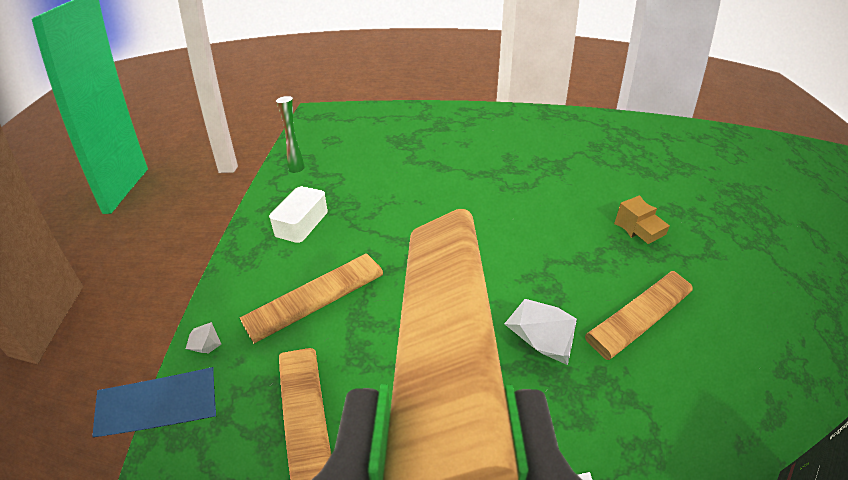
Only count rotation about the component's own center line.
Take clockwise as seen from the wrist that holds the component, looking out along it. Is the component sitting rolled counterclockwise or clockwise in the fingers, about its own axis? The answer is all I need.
counterclockwise

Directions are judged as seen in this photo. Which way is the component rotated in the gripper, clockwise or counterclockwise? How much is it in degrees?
counterclockwise, 28°

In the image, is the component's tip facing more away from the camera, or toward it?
away
